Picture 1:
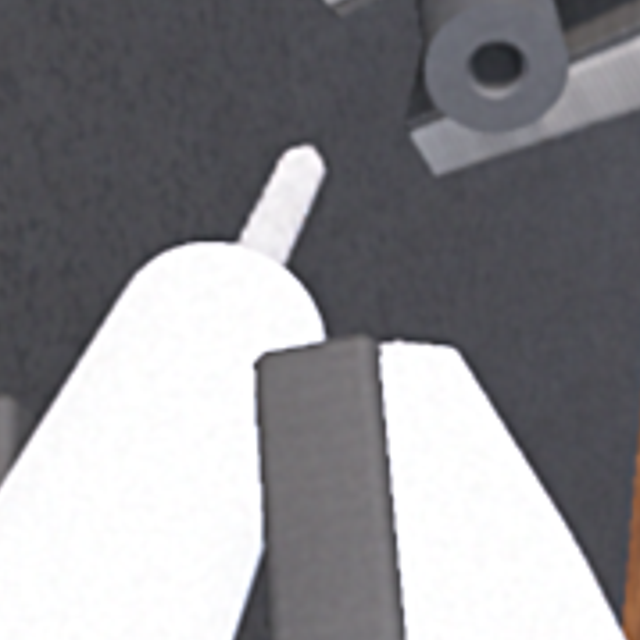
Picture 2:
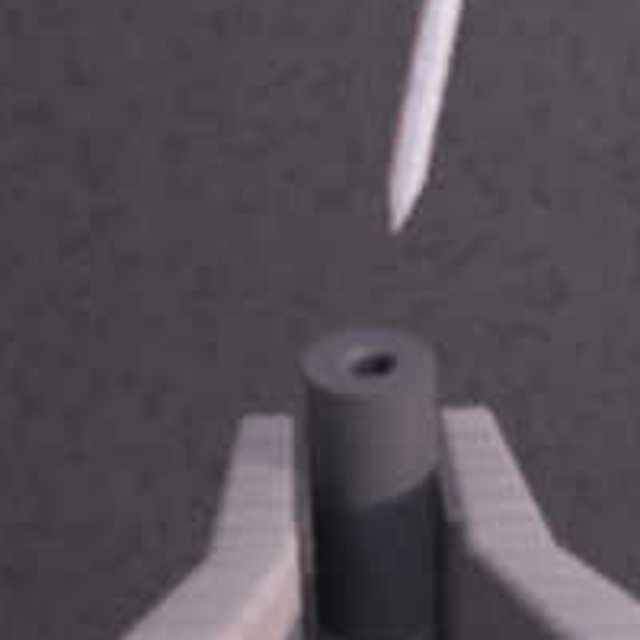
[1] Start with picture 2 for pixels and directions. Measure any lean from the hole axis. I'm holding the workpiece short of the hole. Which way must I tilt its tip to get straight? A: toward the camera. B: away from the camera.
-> B

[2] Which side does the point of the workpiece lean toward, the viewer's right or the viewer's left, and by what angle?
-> The viewer's left, 11°

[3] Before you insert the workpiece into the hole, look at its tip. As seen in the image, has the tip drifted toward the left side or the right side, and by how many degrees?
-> The left side, 11 degrees

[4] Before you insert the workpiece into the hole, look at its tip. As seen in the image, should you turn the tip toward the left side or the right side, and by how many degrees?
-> The right side, 11 degrees

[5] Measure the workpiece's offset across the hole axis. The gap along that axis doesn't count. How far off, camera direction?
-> 13.5 mm too far from the camera.

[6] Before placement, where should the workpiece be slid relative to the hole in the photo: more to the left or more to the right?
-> It should be slid more to the left.

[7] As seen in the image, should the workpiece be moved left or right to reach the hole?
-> Left
